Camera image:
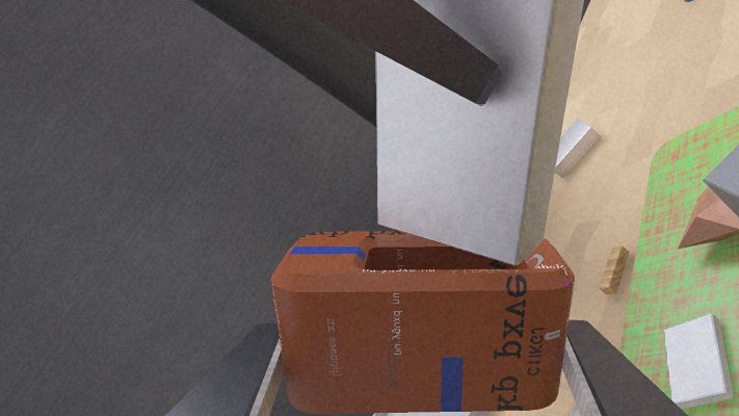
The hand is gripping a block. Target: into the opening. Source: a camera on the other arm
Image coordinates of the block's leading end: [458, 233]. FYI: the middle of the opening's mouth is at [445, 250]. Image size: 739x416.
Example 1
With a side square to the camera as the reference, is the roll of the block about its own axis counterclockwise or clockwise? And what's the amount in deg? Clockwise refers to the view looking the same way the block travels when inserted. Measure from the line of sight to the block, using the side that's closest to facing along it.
clockwise, 27°

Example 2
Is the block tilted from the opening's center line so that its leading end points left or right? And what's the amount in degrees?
left, 2°

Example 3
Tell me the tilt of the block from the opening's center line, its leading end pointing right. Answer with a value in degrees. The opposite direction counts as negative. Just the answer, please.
-2

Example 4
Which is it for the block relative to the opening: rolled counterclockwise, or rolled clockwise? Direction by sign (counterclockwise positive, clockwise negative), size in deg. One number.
-34

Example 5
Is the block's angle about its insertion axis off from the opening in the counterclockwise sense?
No.

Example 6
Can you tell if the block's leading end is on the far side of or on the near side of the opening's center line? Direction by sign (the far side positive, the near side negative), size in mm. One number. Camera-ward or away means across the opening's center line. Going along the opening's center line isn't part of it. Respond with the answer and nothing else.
-4.4

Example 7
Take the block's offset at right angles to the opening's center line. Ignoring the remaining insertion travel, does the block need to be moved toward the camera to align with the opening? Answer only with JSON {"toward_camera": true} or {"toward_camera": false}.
{"toward_camera": false}

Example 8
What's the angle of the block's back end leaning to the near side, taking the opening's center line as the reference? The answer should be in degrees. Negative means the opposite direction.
+4

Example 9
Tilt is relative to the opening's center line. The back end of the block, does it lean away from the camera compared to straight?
No

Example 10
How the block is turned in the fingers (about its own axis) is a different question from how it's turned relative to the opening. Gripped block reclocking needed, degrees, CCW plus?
+29°

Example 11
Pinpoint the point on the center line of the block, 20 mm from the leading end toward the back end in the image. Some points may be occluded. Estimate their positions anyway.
[466, 127]

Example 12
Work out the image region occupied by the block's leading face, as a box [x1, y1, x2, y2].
[378, 208, 540, 266]

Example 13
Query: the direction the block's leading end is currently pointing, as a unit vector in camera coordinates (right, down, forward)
[-0.04, 0.87, 0.49]

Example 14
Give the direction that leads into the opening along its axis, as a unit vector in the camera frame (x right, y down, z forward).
[0.00, 0.91, 0.42]

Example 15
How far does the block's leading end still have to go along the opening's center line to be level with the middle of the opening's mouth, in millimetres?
5.3 mm

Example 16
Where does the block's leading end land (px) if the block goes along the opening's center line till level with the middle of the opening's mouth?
[457, 259]

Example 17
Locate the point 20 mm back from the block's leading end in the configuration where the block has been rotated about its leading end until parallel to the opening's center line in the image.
[461, 125]
